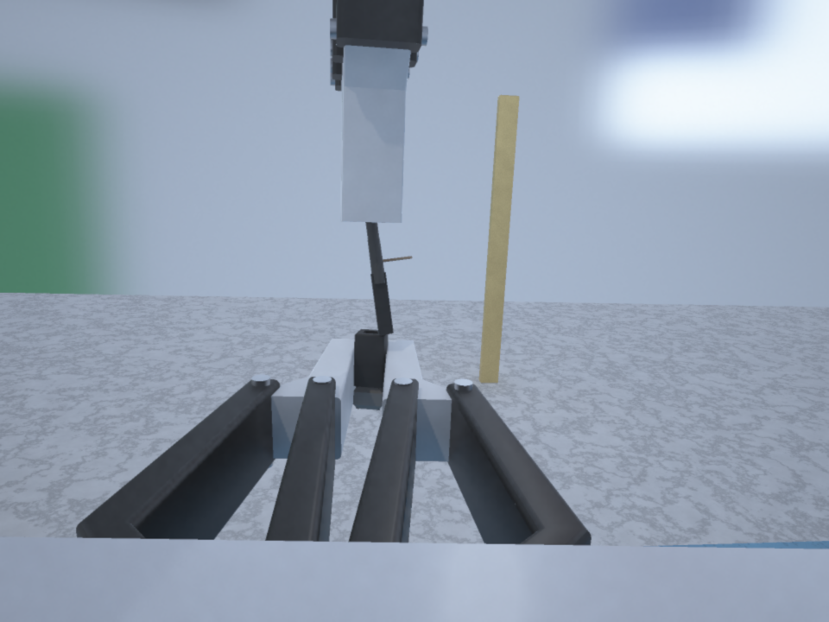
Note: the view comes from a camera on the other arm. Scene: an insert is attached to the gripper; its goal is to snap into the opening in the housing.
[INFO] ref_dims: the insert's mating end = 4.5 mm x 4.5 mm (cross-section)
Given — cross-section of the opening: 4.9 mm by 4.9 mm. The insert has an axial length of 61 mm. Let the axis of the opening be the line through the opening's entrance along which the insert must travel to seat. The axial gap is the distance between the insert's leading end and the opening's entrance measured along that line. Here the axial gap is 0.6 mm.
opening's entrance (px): [371, 332]
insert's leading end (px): [385, 333]
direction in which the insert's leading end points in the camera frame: [0.12, 0.99, 0.09]
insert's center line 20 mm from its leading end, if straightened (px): [388, 267]
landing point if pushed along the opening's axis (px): [385, 335]
